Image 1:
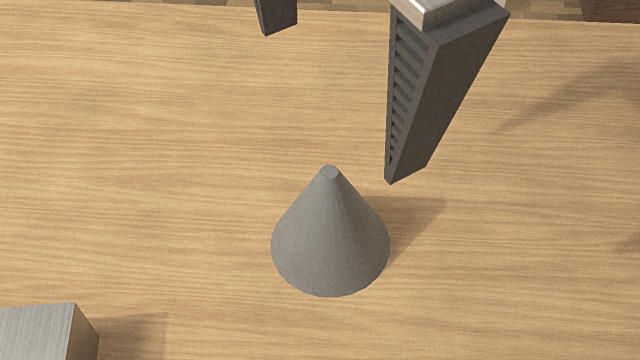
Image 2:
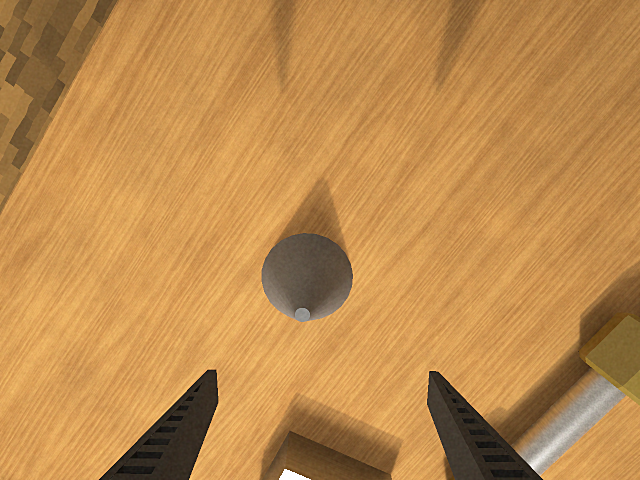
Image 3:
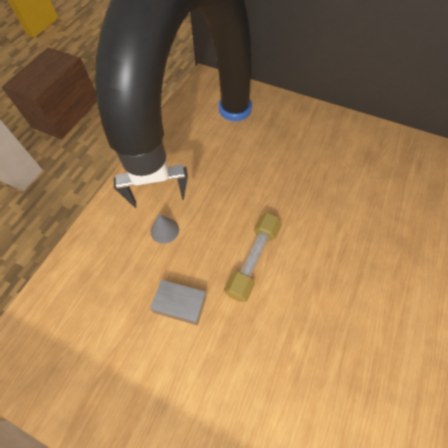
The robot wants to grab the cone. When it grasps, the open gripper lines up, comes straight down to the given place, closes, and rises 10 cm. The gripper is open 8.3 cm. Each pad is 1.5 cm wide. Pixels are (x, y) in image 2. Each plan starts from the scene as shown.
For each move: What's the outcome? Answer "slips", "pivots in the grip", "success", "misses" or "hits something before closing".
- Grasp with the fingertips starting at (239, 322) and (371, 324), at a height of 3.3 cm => slips
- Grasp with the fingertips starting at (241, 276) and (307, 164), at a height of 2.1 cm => misses
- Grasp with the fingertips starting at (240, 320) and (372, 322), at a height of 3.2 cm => slips
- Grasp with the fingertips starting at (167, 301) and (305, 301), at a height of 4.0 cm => hits something before closing
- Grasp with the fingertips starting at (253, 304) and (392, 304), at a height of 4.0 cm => success
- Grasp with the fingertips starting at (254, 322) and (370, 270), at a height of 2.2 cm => success
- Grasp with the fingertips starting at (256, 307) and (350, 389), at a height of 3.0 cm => misses
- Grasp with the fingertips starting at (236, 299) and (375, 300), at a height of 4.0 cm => success
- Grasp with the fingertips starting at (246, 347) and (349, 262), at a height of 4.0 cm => success
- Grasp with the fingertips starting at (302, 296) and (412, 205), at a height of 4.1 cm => hits something before closing
